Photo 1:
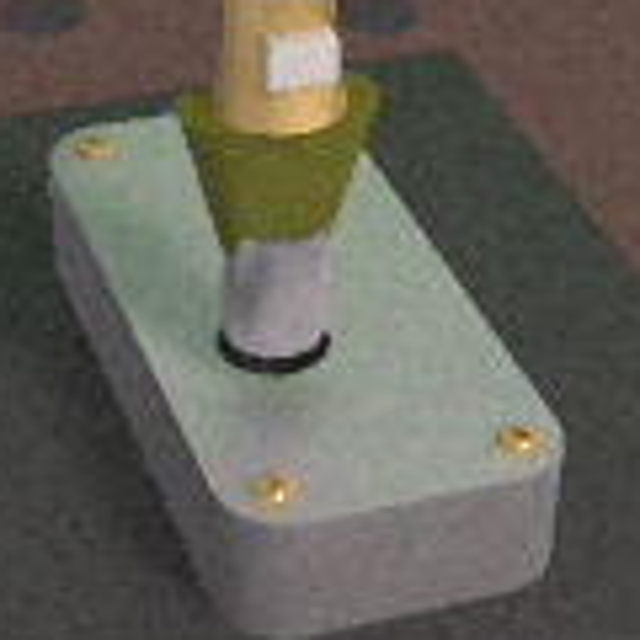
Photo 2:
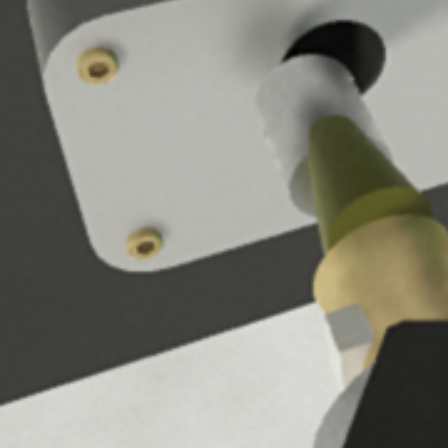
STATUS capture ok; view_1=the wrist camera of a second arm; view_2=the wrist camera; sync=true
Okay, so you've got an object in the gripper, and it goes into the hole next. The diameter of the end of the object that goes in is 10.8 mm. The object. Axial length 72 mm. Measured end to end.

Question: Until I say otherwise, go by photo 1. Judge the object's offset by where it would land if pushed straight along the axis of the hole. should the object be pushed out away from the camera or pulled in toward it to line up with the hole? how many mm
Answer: pushed out away from the camera, 5.1 mm
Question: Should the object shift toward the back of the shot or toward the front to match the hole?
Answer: Toward the back
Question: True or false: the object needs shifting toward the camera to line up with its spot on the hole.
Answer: False
